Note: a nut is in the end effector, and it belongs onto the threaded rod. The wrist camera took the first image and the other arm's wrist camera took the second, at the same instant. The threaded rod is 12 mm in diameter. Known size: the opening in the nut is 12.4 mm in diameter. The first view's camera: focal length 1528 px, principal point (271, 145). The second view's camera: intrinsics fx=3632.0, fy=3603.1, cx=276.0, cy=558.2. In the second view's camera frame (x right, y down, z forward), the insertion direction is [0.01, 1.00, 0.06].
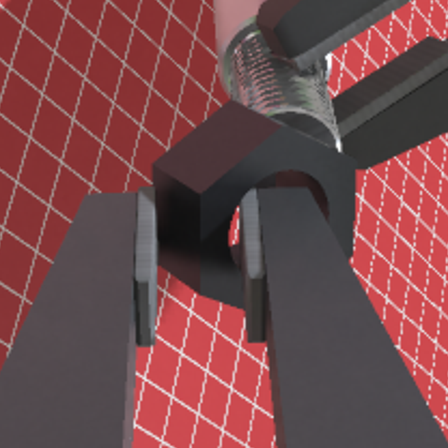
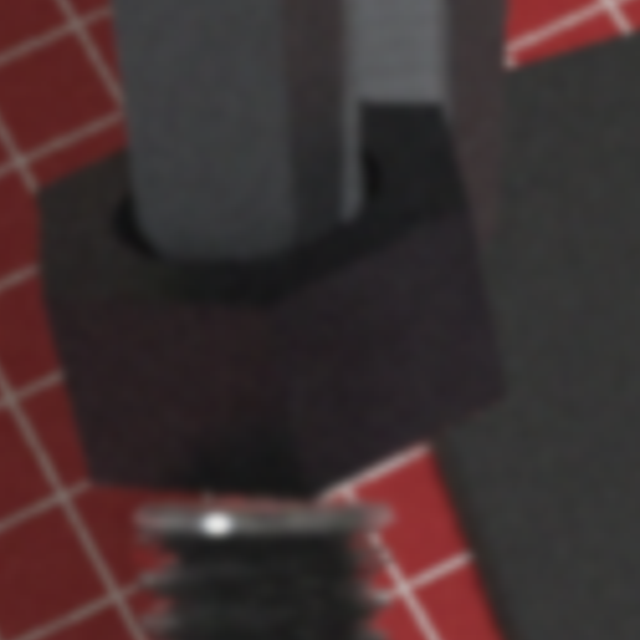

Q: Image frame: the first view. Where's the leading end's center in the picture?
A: (228, 194)
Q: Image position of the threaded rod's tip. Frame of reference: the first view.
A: (289, 156)
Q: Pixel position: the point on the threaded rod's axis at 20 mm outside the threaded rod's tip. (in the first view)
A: (303, 238)
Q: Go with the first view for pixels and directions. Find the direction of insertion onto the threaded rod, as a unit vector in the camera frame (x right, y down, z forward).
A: [-0.06, -0.40, 0.91]
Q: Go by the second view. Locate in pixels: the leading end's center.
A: (290, 388)
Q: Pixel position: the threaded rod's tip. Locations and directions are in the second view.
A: (263, 505)
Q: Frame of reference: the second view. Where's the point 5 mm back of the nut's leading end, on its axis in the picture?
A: (269, 296)
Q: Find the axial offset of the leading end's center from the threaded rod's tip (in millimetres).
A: 5.1
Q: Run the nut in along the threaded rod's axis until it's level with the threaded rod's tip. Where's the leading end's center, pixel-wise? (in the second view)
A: (291, 497)
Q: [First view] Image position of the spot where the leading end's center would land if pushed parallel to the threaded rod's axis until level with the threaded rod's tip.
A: (226, 174)
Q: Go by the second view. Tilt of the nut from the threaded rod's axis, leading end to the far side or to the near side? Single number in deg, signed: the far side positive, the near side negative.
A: 28.3
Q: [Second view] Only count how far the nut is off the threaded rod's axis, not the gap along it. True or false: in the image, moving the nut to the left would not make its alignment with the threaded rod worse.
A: True
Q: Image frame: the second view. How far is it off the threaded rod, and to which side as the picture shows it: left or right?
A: 1.3 mm to the right
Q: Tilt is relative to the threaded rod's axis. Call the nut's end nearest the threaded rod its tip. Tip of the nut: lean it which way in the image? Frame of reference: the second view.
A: Left
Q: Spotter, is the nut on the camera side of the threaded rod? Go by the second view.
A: No
